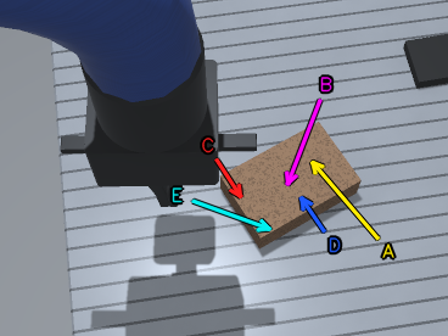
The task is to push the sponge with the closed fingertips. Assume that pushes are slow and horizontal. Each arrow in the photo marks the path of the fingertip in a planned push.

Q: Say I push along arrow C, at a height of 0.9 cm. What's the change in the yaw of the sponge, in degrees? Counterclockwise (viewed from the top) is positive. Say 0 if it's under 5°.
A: 19
